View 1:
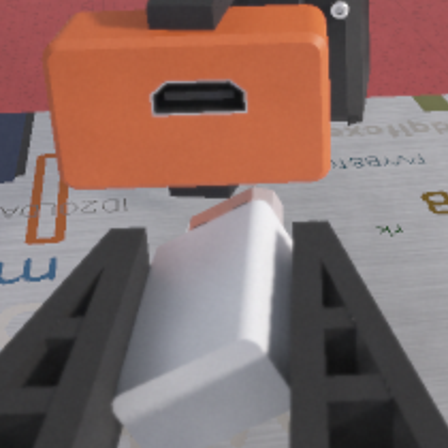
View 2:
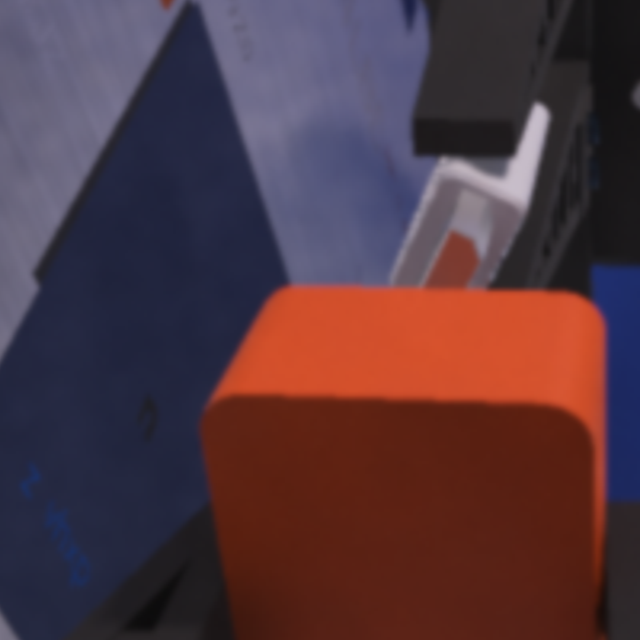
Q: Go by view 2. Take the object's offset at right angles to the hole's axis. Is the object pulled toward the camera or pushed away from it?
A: pulled
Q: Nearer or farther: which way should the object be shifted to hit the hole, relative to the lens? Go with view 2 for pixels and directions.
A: Farther
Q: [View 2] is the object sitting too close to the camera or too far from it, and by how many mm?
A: too close to the camera, 4.4 mm
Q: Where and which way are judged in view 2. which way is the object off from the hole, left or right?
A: left
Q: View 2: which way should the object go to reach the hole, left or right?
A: right
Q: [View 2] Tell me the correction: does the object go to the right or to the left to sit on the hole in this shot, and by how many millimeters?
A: To the right, 8.8 millimeters
